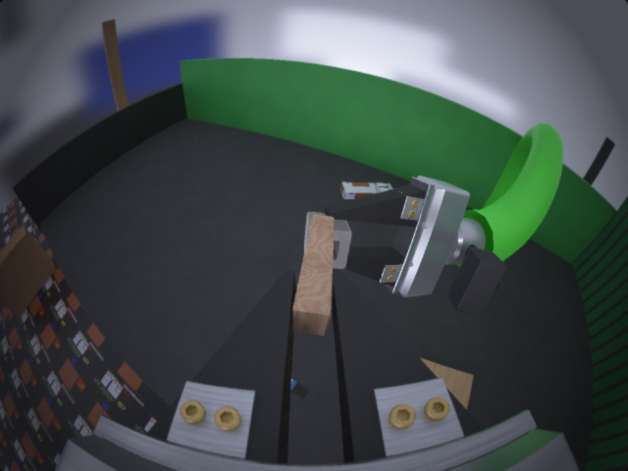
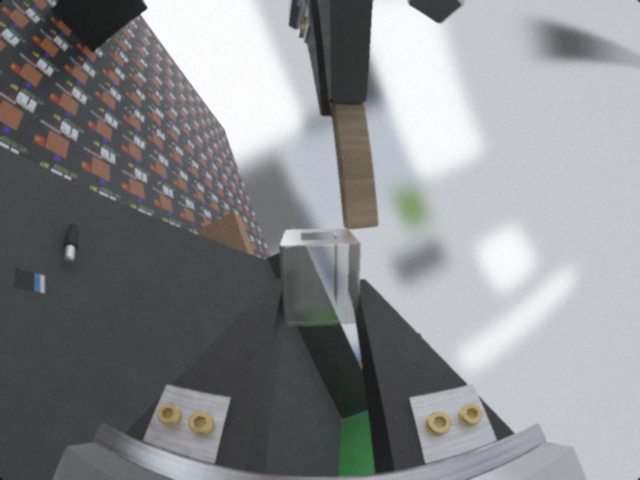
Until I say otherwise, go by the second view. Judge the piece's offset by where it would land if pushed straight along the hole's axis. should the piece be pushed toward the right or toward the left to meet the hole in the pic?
toward the left

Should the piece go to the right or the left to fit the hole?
It should go to the left.

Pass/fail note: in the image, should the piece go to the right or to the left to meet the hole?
To the left

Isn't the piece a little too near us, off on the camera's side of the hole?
No

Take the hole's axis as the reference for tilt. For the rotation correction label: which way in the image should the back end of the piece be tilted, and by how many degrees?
Right, 6°

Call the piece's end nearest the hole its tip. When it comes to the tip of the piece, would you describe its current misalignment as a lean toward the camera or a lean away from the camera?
Toward

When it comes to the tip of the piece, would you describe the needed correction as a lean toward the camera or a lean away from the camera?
Away
